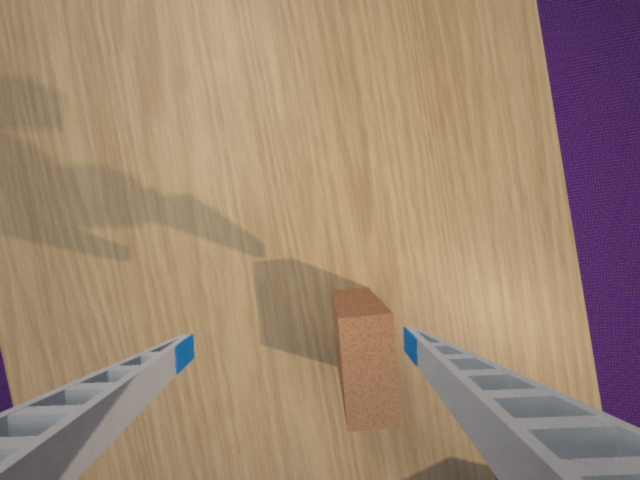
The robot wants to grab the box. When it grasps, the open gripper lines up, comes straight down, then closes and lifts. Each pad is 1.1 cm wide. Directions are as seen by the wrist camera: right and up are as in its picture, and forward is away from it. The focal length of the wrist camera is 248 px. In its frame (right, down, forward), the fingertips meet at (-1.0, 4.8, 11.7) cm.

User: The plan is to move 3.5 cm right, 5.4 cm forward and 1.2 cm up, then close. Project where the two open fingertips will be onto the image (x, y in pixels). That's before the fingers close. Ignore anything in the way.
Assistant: (285, 295) and (428, 291)

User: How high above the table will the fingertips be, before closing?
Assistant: 4.5 cm

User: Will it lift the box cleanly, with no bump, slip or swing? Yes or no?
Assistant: No
